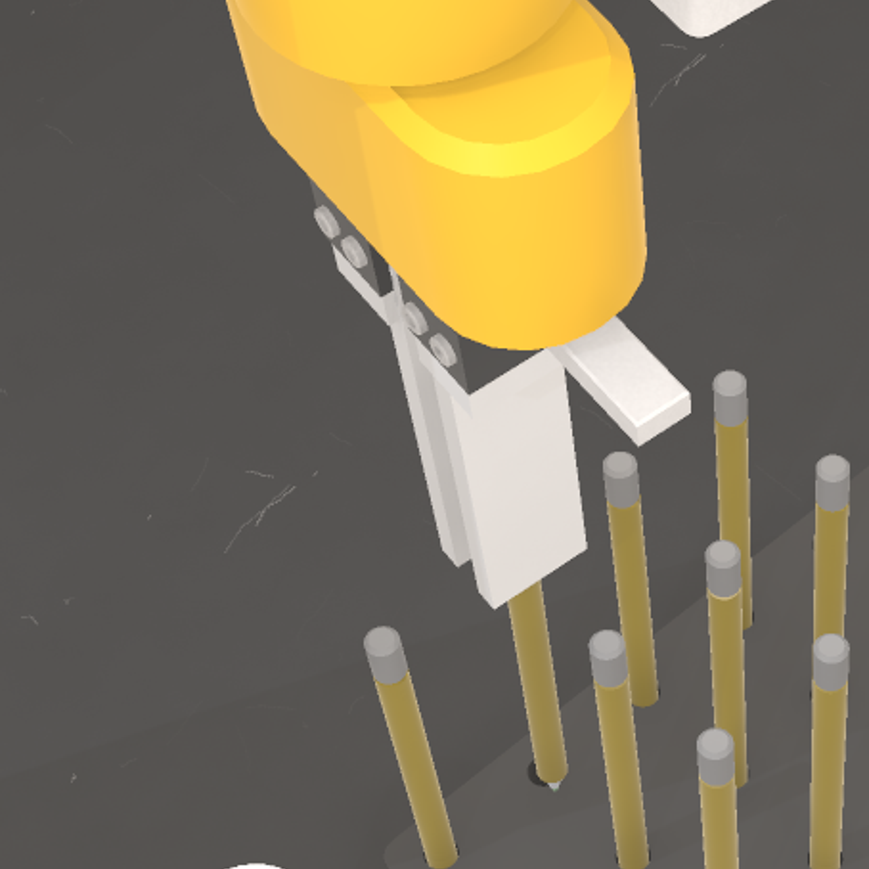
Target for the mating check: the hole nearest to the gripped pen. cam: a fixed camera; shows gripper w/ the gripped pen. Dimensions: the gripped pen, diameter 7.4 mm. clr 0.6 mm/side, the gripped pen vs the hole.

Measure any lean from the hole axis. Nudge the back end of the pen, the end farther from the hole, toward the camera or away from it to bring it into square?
Away from it
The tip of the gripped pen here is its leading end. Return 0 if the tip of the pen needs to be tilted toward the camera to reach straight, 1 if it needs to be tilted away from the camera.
0
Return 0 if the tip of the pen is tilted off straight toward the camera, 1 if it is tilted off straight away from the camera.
1
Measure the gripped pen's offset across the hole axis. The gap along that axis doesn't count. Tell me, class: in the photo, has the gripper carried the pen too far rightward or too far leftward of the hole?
It has carried it too far rightward.
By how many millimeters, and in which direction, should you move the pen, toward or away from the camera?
6 mm away from the camera
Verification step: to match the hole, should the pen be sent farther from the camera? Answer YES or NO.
YES
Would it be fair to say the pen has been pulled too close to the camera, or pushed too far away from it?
pulled
